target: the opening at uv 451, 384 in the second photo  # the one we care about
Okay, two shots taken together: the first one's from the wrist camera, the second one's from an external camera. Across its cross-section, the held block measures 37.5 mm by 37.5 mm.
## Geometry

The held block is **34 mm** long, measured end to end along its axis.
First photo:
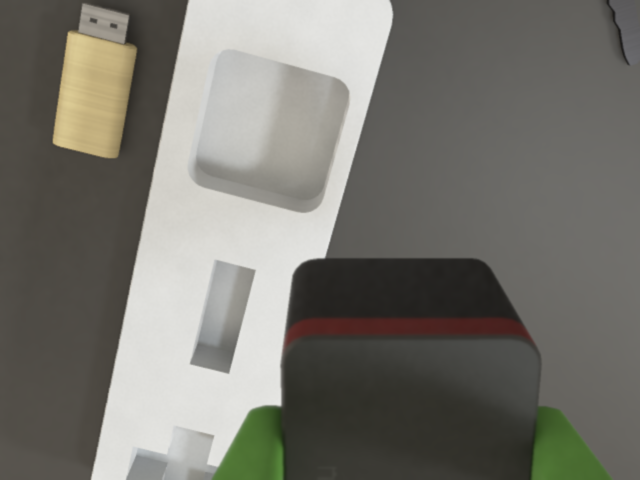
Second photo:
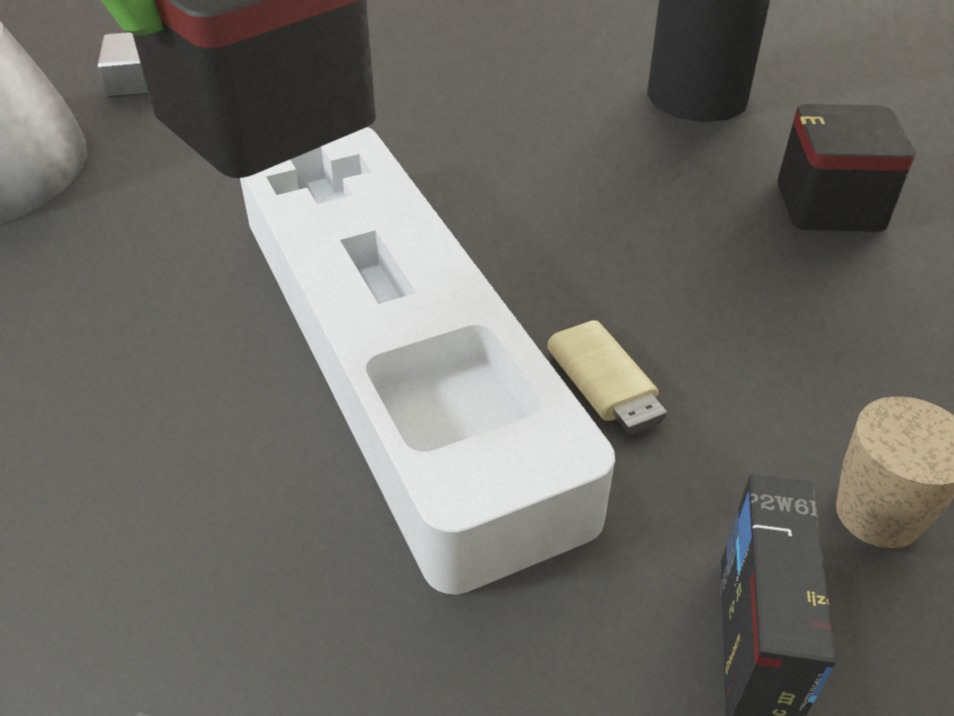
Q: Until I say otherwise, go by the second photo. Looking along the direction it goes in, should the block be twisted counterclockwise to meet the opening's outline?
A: No.
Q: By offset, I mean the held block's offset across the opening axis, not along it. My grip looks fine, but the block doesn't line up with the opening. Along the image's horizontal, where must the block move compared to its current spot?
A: To the right of it.
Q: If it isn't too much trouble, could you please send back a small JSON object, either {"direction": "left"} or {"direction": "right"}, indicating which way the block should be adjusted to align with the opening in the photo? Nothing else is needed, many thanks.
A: {"direction": "right"}
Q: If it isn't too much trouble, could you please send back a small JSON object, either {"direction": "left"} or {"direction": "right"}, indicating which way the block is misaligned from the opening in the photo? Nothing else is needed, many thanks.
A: {"direction": "left"}
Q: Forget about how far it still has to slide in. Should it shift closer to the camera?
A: Yes
